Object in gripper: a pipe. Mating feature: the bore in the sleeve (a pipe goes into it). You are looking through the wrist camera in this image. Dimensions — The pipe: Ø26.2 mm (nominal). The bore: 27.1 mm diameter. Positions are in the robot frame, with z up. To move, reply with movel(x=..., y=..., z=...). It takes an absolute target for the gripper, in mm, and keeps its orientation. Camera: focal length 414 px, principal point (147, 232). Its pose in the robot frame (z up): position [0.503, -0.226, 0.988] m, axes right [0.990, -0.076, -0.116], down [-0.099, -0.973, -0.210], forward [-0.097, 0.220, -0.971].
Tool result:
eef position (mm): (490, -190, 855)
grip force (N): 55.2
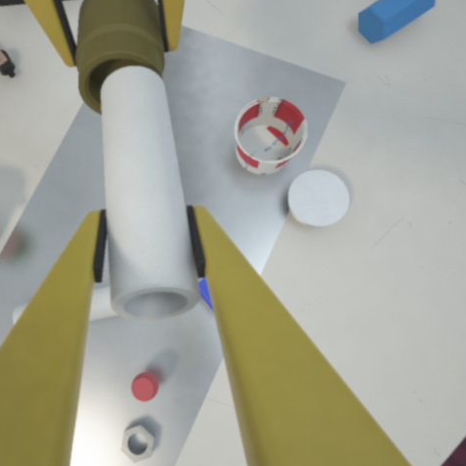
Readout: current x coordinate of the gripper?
490 mm
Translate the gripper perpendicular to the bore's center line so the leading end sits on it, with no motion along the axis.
movel(x=485, y=-190, z=854)
